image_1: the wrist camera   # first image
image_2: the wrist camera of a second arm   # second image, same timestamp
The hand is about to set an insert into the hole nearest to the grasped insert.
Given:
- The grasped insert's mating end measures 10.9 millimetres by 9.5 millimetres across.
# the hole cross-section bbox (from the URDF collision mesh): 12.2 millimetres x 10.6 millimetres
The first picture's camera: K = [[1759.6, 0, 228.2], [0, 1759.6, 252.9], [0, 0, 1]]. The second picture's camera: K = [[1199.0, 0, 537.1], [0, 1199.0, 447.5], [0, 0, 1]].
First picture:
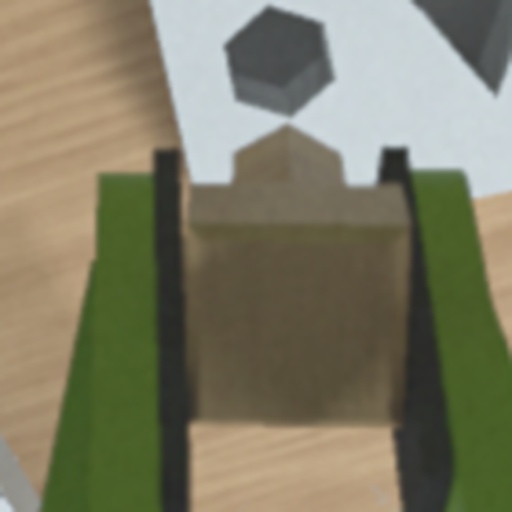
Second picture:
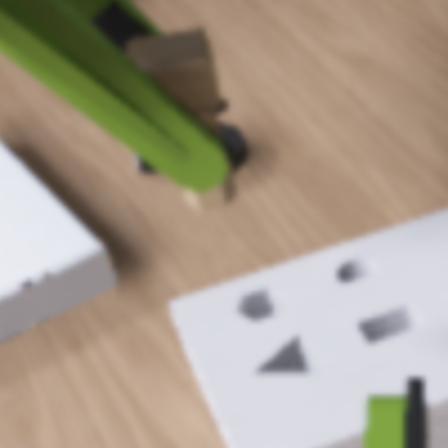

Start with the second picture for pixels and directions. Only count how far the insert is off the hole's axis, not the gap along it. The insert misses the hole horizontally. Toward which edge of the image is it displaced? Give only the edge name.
left

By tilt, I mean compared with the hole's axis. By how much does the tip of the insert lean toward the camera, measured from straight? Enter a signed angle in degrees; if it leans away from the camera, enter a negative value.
3.0°

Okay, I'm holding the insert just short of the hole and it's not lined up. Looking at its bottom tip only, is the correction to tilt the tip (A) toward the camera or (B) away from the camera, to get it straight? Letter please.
B

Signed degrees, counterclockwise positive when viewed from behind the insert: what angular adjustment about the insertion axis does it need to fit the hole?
+12.1

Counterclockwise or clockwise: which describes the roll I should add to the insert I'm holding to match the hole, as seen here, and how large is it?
Counterclockwise, 12.1°.

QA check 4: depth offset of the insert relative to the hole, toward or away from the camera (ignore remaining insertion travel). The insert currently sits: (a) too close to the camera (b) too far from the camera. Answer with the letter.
b

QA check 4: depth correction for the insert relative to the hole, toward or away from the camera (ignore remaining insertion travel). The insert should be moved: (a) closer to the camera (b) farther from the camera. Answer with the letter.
a

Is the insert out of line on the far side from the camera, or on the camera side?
On the far side from the camera, 1.7 mm.
